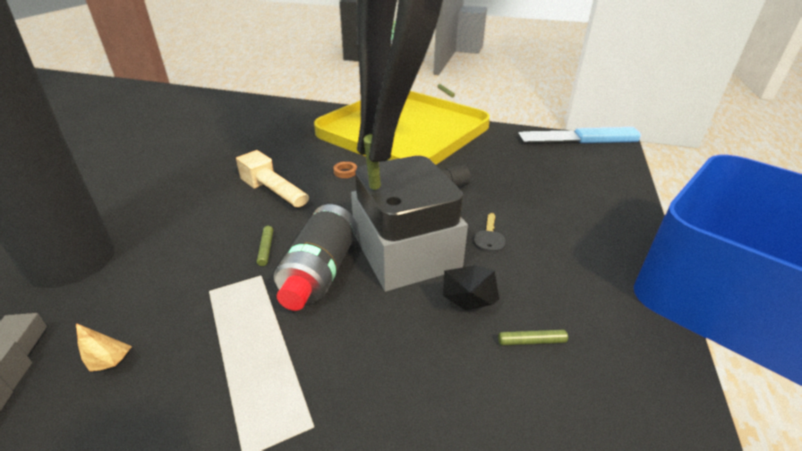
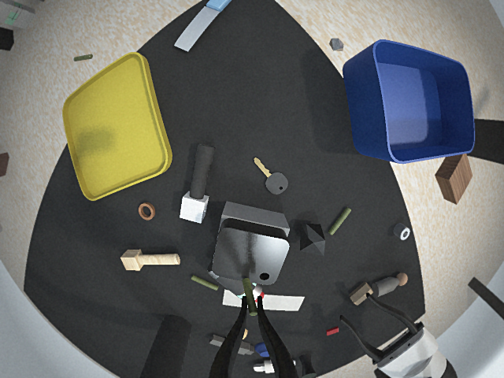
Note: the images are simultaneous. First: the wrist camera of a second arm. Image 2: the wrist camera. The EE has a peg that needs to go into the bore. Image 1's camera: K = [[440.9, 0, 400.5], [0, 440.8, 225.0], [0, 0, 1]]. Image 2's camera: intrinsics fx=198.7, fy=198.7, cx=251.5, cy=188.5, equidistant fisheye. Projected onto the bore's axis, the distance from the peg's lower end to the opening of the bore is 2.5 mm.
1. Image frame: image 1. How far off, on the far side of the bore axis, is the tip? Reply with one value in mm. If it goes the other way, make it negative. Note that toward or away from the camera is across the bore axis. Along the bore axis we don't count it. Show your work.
Image 1: tip at (375, 186), bore at (393, 201)
Image 2: tip at (245, 279), bore at (264, 276)
Let g be the gap along the axis, d the offset away from image 1's camera, and s the offset to the right in image 1
s ≈ -11.5 mm
In image 1 it looks 9.6 mm out along the axis: 0.84 g + 0.55 d + 0.01 s = 9.6
In image 2 it looks 1.5 mm out along the axis: 0.65 g - 0.49 d - 0.58 s = 1.5
Solving: g = 2.5 mm, d = 13.9 mm
Final answer: 13.9
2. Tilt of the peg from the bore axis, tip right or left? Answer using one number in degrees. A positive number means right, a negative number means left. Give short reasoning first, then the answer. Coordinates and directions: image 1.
Tip at (375, 186)
30 mm back along its center line: (371, 150)
If it were straight, that would be at (373, 143)
The difference has a component of 2.1 px left
At about 1.7 px/mm, that's 2.1 / 1.7 = 1.2 mm
Its tail end leans asin(1.2 / 30) = 2° that way, so its tip points right
Final answer: 2
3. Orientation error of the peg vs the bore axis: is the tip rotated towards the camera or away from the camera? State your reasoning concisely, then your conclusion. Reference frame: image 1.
If it were straight, the peg would be seen about 59° from end-on
It's seen about 44° from end-on
Its tail end leans 59 - 44 = 15° towards the camera, so its tip points away from the camera
Final answer: away
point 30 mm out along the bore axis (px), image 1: (393, 157)
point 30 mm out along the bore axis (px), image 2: (266, 298)
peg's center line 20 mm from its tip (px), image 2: (249, 296)
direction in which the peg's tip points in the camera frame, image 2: [-0.19, -0.42, 0.89]
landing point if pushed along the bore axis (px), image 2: (245, 278)
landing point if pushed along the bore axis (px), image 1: (375, 189)
